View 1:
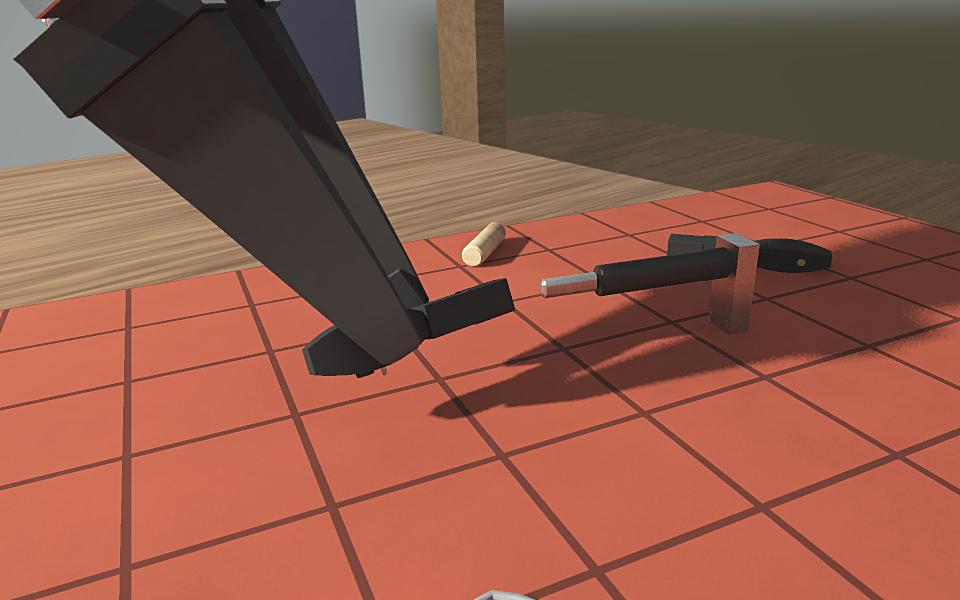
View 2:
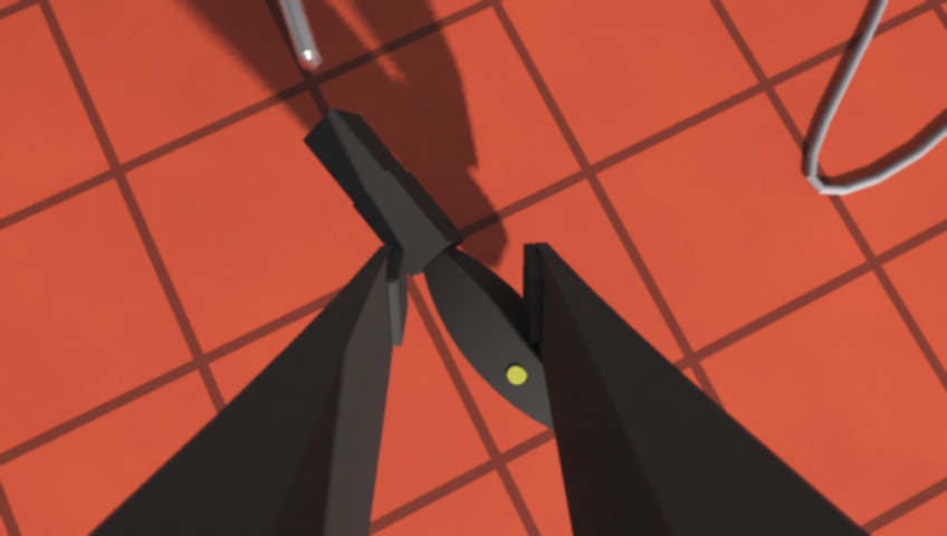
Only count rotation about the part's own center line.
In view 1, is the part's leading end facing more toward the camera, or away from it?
away

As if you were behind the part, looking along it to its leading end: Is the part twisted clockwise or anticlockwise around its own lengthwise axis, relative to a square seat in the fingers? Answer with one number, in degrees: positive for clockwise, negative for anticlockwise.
-22.8

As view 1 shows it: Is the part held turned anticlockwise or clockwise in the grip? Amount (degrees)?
anticlockwise, 22.8°

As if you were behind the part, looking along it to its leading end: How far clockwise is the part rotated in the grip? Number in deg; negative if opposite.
-22.8
